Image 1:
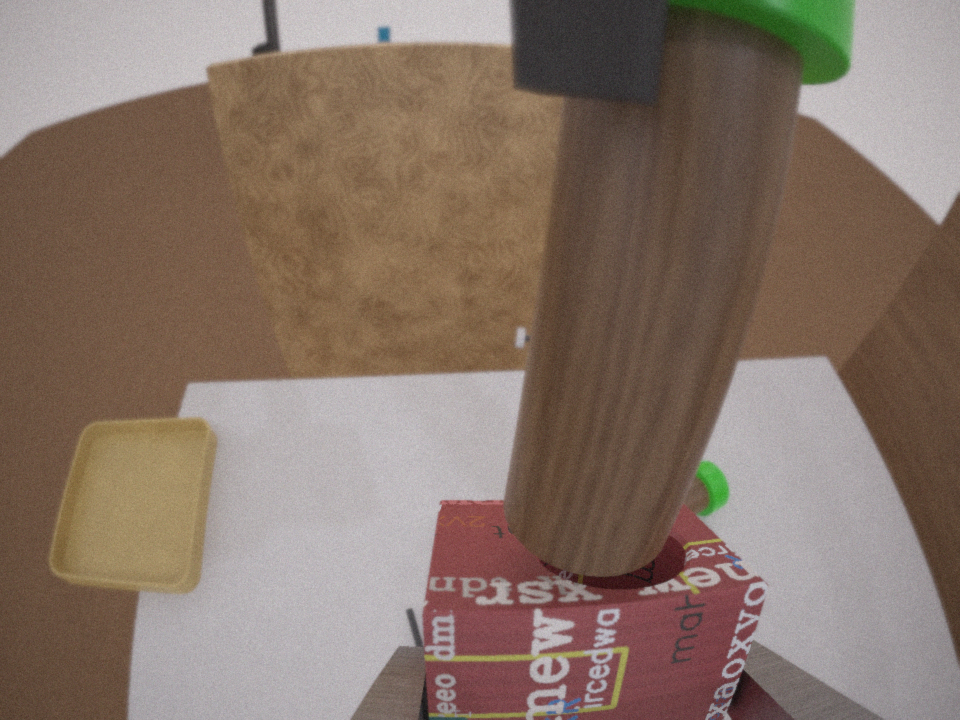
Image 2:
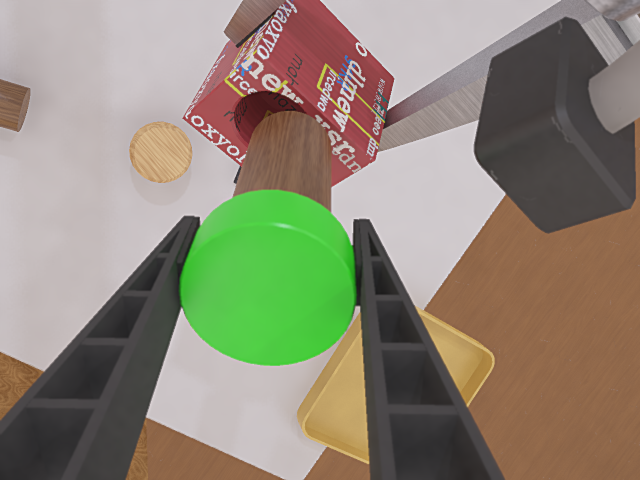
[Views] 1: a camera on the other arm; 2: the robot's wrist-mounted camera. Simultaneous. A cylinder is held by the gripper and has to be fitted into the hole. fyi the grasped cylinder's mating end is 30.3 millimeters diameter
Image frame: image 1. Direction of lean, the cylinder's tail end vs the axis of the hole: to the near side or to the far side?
Near side
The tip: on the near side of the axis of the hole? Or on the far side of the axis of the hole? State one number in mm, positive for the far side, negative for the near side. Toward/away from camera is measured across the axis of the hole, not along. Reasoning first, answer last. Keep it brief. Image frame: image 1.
Image 1: tip at (587, 510), hole at (612, 546)
Image 2: tip at (290, 150), hole at (272, 126)
Let g be the gap along the axis, d the offset away from image 1's camera, and s the offset to the right in image 1
s ≈ -5.4 mm
In image 1 it looks 6.0 mm out along the axis: 0.89 g + 0.46 d + 0.01 s = 6.0
In image 2 it looks 9.6 mm across the axis (right is positive): -0.63 d - 0.77 s = 9.6
Solving: g = 11.3 mm, d = -8.6 mm
Answer: -8.6
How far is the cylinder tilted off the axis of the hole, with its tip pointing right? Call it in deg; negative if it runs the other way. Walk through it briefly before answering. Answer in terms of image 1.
Tip at (587, 510)
50 mm back along its center line: (660, 226)
If it were straight, that would be at (597, 221)
The difference has a component of 59.8 px right
At about 6.62 px/mm, that's 59.8 / 6.62 = 9.0 mm
Its tail end leans asin(9.0 / 50) = 10° that way, so its tip points left
Answer: -10
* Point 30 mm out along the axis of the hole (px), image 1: (624, 400)
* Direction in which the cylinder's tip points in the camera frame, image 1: [-0.10, 0.89, 0.45]
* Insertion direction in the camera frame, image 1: [-0.01, 0.99, 0.11]
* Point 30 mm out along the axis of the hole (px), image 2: (249, 179)
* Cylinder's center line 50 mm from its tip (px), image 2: (280, 215)
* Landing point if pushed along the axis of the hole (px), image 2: (297, 131)
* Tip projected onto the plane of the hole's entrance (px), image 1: (582, 564)
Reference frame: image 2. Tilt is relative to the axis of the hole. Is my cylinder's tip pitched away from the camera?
Yes.
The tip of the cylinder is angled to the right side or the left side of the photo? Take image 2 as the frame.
It is angled to the left side.
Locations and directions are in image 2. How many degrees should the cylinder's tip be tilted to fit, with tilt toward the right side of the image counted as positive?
4°
